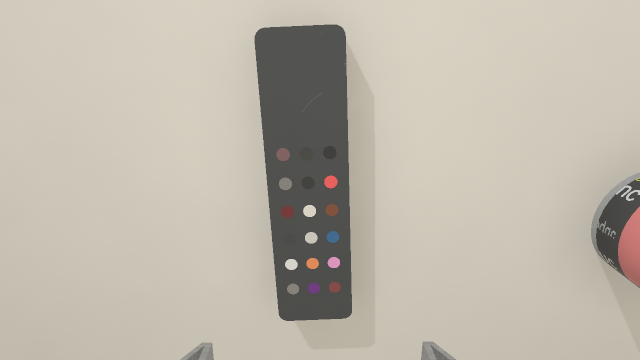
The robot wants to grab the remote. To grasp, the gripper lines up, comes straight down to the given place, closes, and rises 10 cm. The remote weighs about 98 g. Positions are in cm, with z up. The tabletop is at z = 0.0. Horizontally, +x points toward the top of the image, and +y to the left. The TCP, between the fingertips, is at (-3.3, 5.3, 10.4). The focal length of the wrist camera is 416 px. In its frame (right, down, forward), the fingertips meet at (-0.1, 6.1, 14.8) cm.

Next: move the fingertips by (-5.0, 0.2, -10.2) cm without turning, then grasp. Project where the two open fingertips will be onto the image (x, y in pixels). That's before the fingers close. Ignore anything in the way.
(254, 302) and (373, 301)

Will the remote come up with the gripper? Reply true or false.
true
